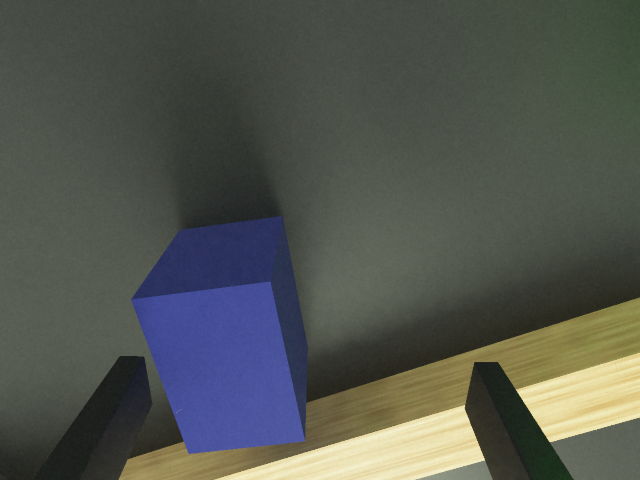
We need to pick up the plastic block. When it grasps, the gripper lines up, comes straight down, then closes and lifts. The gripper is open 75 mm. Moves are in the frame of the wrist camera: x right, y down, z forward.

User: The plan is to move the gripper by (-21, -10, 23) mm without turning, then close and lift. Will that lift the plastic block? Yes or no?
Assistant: Yes

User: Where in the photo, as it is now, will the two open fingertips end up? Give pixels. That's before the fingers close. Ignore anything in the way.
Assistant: (106, 321) and (370, 325)

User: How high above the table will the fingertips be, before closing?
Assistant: 16 mm

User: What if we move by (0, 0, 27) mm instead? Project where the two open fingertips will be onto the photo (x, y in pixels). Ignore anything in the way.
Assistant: (184, 352) and (438, 356)
